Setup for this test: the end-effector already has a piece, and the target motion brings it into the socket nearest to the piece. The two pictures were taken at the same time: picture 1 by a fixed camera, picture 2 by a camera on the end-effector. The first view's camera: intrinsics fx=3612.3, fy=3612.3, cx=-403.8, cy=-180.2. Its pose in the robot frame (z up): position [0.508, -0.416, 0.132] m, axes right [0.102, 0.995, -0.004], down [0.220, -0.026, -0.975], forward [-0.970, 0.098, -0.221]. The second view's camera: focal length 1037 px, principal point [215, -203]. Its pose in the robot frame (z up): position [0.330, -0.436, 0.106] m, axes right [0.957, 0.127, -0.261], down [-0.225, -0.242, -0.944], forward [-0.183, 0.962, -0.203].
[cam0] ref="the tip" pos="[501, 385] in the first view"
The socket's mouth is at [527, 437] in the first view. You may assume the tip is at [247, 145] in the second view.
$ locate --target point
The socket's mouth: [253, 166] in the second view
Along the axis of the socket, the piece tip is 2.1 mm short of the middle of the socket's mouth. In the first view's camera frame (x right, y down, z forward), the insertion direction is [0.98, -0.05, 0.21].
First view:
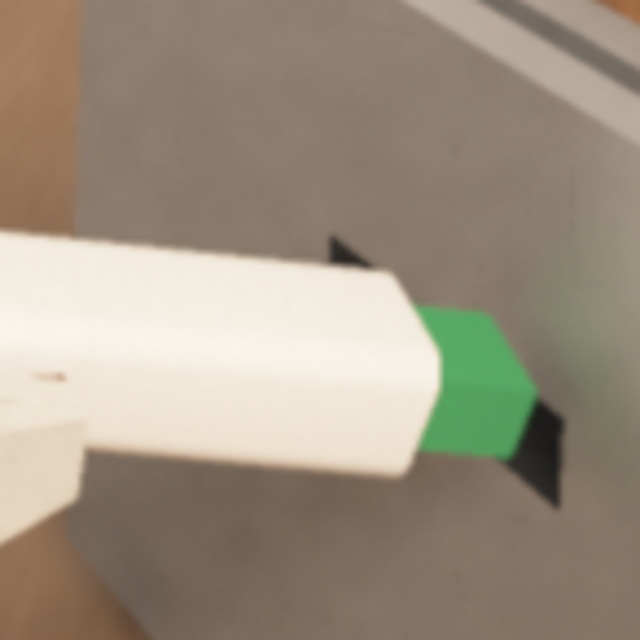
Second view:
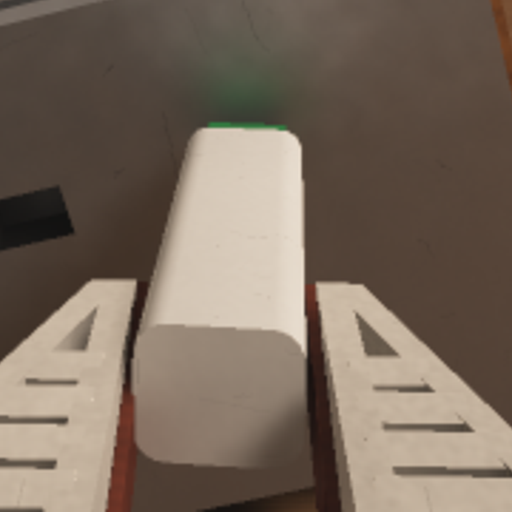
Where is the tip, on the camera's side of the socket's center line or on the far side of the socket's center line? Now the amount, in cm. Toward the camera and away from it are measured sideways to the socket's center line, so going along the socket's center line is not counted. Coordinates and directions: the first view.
camera's side, 0.18 cm
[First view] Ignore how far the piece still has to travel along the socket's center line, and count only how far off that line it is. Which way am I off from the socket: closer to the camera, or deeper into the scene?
Closer to the camera.
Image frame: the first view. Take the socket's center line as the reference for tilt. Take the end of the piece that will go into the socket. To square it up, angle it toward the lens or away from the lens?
Toward the lens
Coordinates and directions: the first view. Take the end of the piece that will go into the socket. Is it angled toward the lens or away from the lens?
Away from the lens
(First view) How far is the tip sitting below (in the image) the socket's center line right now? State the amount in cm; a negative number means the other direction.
-0.33
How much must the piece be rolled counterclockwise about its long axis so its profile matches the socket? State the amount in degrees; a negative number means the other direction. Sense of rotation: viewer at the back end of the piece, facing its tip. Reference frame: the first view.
16
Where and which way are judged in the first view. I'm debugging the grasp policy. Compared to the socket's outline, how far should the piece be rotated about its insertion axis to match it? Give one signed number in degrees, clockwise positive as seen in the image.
-16°
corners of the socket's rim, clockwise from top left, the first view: [496, 364], [565, 418], [559, 513], [491, 455]
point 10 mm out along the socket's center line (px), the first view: [377, 451]
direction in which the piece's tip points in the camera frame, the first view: [0.96, 0.12, 0.23]
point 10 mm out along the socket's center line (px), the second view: [255, 223]
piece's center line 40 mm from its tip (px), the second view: [221, 373]
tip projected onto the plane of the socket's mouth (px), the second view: [247, 135]
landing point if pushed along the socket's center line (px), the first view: [532, 382]
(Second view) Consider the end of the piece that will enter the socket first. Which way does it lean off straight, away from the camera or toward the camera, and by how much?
Away from the camera, 10°
